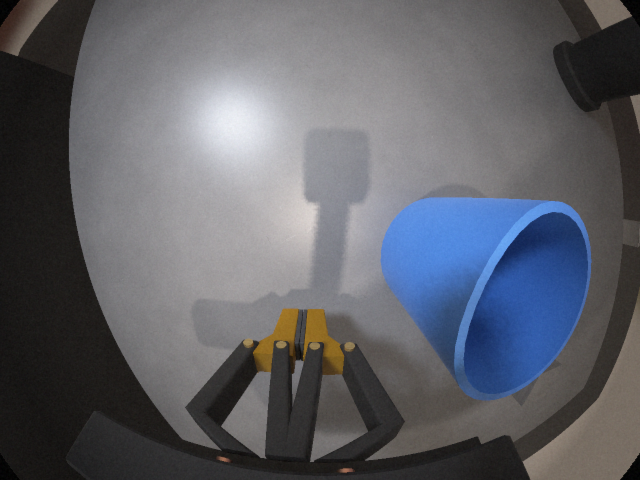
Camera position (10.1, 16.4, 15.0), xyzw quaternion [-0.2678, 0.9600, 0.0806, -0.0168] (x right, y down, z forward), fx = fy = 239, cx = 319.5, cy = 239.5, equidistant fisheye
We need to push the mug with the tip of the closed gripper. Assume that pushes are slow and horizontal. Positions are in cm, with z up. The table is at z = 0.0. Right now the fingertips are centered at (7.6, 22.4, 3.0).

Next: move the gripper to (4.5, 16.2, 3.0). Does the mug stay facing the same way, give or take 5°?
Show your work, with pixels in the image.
The push goes from (303, 318) to (412, 254).
In the image, it goes mostly right.
The center of mass is at (472, 276). Projected to the push's height, it's at (461, 270).
The push's line passes above the center of mass.
Pushing right, above the center of mass, turns it clockwise.
Answer: No
